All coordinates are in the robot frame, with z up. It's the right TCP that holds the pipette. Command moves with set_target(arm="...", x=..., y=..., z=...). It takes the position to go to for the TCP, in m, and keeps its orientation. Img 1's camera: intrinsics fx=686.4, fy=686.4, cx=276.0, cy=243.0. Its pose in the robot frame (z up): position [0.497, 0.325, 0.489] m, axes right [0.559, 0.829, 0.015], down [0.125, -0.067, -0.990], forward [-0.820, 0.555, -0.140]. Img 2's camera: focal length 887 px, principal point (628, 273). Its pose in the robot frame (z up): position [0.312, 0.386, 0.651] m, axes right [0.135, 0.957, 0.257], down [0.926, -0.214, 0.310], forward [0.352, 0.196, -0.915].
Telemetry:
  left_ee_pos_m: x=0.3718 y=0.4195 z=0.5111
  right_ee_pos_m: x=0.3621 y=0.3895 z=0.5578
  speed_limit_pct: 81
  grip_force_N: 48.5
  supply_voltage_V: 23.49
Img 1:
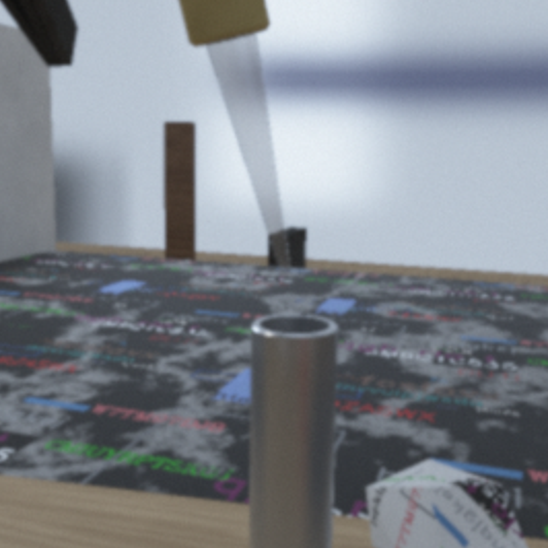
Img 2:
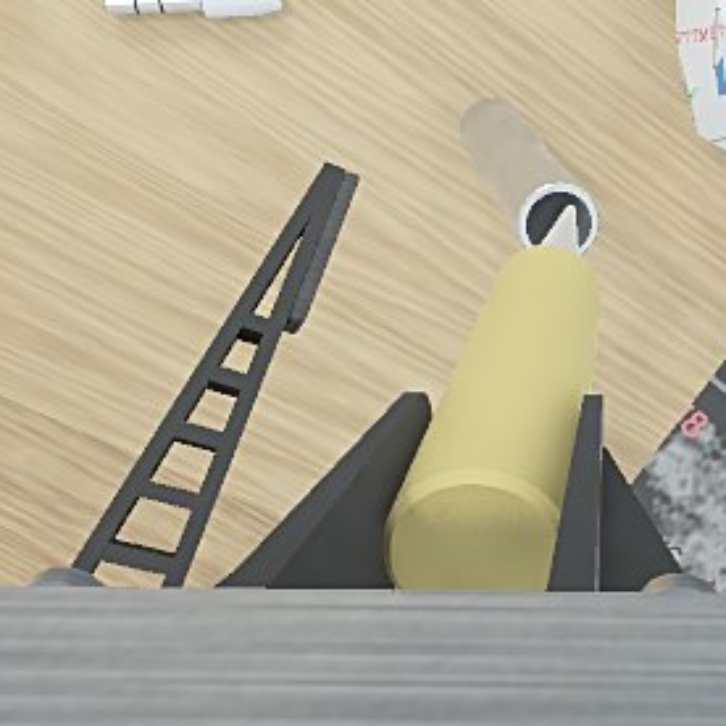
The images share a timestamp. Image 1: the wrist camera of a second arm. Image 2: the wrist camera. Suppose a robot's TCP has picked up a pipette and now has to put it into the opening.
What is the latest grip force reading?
48.5 N

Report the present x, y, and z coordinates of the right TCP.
x=0.3621 y=0.3895 z=0.5578
